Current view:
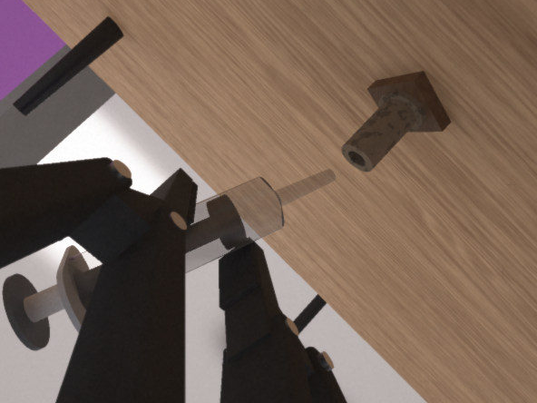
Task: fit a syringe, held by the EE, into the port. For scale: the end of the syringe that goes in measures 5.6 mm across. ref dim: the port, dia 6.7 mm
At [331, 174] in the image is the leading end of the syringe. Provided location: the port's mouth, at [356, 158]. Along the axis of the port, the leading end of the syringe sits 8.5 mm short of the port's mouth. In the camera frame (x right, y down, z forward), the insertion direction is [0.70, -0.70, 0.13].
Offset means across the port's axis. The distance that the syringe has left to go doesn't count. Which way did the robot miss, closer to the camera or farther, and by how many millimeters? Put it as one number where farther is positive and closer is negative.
+3.6 mm

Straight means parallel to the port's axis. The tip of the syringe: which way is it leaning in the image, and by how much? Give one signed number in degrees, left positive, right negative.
-20°

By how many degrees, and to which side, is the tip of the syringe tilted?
20° to the right

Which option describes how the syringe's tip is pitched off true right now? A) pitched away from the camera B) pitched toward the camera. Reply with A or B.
A

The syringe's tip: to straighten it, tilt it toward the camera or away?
Toward, by 9°.
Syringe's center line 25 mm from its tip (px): [267, 203]
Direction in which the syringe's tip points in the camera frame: [0.90, -0.39, 0.21]
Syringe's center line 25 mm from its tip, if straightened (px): [281, 227]
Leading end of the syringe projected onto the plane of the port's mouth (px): [347, 157]
